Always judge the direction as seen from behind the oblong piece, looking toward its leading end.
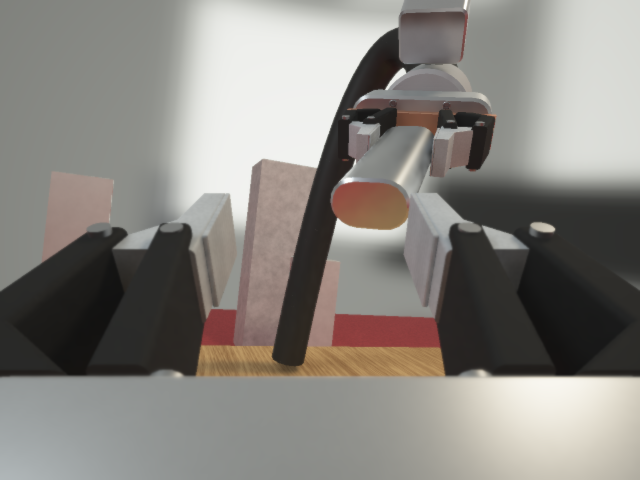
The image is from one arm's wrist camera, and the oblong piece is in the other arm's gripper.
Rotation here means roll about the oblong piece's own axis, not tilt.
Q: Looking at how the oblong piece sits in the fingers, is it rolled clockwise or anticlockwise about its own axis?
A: Clockwise
